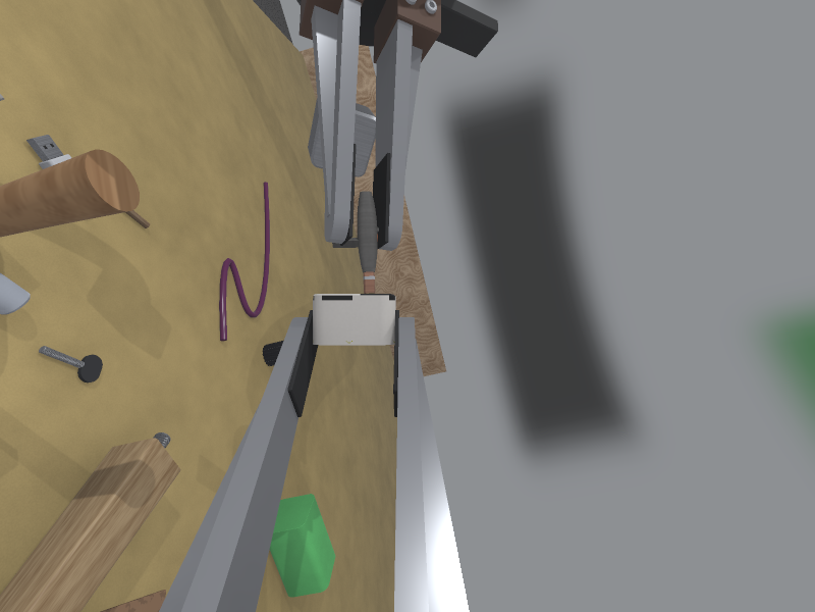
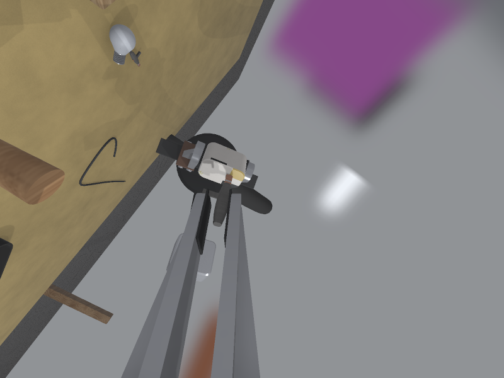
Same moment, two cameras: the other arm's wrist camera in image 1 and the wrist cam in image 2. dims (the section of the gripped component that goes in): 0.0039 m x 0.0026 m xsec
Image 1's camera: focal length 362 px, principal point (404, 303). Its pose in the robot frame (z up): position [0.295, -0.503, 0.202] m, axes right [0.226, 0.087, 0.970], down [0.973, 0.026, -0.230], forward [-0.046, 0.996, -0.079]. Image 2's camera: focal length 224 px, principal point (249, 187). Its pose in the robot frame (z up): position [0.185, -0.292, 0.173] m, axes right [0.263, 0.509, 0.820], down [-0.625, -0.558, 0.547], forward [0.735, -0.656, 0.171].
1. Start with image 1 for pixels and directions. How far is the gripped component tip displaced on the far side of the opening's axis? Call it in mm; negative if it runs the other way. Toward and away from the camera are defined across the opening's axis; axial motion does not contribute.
1.4
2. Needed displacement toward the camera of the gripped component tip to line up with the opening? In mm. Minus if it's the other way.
1.4
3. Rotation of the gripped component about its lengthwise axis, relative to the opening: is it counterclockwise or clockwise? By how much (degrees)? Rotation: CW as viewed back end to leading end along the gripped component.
Hard to tell from this view: somewhere between 13 degrees clockwise and 28 degrees counterclockwise. A closer look or another angle would help.
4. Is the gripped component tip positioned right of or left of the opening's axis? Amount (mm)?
0.1 mm right
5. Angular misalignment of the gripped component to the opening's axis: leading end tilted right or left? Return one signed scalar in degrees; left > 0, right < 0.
-2
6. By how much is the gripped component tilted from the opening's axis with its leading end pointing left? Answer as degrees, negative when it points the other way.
-2
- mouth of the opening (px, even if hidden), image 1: (369, 294)
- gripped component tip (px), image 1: (369, 293)
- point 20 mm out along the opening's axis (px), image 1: (369, 235)
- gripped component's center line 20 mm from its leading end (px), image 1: (367, 234)
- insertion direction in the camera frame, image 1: [0.00, 1.00, -0.03]
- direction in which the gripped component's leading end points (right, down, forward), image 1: [0.04, 1.00, -0.02]
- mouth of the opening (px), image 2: (228, 177)
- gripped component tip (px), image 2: (229, 176)
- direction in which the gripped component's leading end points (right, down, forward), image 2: [0.11, -0.72, 0.69]
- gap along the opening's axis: 0.7 mm
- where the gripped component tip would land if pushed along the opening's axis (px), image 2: (229, 175)
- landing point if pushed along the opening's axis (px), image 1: (369, 295)
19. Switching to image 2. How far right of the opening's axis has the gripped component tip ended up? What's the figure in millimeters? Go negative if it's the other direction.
0.3
